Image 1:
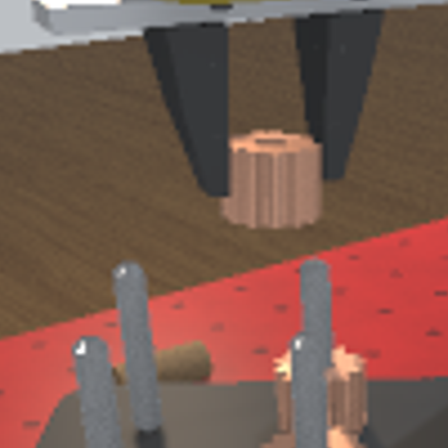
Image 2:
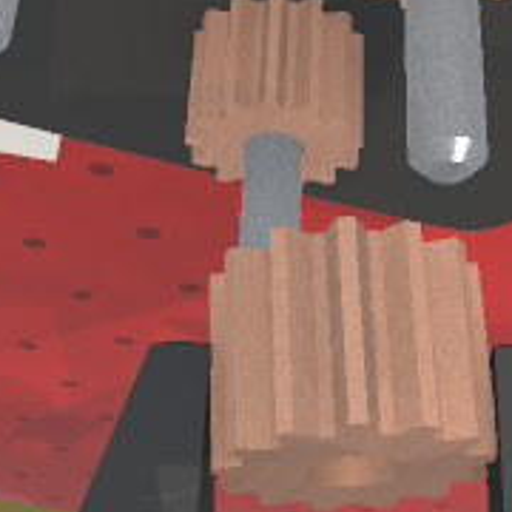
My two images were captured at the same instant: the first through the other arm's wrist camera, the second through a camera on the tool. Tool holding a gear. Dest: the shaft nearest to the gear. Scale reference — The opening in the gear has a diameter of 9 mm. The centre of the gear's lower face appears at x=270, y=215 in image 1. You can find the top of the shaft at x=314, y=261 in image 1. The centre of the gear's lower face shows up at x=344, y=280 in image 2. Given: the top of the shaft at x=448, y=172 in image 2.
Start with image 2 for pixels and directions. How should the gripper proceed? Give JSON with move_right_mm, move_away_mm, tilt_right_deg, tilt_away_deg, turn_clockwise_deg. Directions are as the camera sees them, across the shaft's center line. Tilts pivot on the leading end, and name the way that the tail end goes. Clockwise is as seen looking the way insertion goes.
{"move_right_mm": 10.5, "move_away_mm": 3.2, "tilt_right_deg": -4, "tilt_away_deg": 0, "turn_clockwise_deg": 0}

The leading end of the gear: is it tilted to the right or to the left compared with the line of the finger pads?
Left
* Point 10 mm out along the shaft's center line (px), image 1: x=312, y=225
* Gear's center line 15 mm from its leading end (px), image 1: x=270, y=158
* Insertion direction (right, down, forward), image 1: [0.00, 0.88, 0.48]
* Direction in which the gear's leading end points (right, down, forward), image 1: [-0.05, 0.89, 0.45]
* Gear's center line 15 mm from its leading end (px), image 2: x=353, y=427
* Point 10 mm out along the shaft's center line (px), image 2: x=451, y=259
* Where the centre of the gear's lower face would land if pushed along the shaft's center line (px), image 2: x=345, y=157
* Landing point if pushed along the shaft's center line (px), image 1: x=274, y=264

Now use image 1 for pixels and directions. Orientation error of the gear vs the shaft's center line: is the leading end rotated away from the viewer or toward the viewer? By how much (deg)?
Toward, 1°
